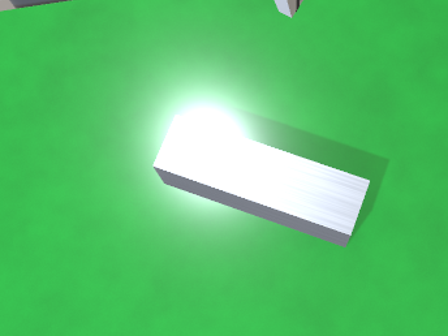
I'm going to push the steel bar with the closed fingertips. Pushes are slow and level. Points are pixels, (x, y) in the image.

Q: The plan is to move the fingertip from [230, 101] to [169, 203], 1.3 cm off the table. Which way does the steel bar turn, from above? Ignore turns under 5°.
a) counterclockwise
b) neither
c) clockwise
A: a
